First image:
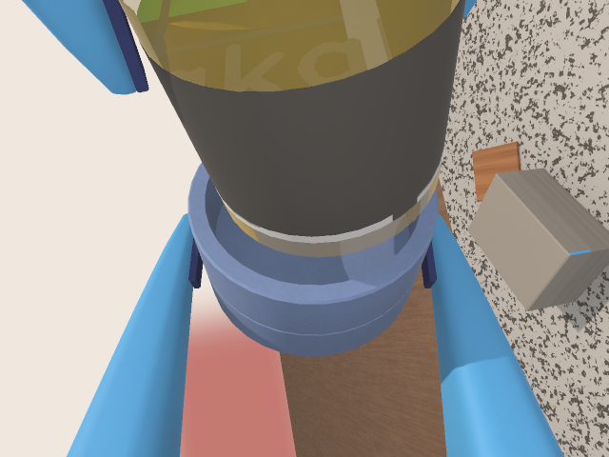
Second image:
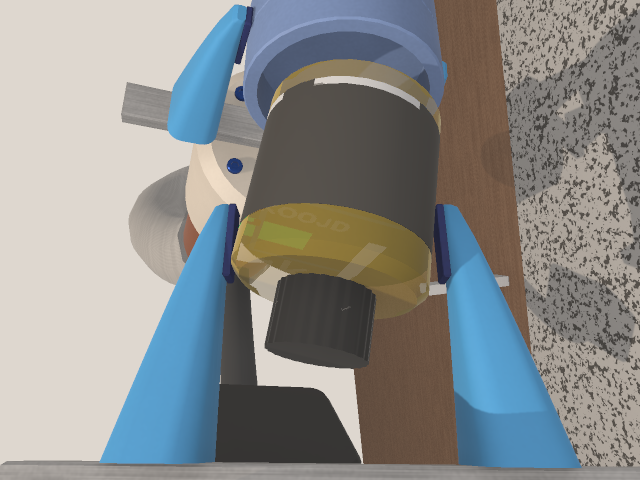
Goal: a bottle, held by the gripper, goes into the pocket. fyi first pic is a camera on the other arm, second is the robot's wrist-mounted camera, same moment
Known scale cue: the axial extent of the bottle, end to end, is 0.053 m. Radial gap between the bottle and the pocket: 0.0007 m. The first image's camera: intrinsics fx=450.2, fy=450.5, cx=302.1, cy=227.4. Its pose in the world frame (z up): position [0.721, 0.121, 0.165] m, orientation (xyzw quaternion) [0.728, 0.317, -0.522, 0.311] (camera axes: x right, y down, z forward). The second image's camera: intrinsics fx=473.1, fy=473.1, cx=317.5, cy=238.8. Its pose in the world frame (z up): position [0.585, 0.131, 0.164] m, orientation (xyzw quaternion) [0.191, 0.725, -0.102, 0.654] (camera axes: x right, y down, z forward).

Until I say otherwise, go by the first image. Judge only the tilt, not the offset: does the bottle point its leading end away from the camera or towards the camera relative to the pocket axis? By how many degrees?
2.8 degrees away
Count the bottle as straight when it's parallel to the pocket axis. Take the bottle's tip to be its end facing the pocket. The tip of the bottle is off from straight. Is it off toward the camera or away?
away
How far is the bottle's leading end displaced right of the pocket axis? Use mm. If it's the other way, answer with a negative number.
2.6
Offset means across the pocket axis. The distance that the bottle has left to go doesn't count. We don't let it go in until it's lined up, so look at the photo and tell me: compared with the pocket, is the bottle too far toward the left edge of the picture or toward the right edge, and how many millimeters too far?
Toward the right edge, 2.6 mm
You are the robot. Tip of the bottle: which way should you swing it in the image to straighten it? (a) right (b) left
b
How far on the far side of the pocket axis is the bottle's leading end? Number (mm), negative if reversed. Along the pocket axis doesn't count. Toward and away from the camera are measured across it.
1.0
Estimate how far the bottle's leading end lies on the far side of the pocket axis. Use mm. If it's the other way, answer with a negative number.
1.0
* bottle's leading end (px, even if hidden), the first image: (327, 168)
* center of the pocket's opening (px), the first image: (312, 190)
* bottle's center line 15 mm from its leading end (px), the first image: (316, 102)
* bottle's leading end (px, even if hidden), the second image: (355, 117)
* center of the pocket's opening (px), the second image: (342, 100)
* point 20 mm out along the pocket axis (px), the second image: (343, 176)
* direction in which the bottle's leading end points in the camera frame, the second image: [0.16, -0.90, 0.41]
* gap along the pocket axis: 4.6 mm
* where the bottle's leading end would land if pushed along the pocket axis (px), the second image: (354, 100)
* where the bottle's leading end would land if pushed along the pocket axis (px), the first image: (326, 186)
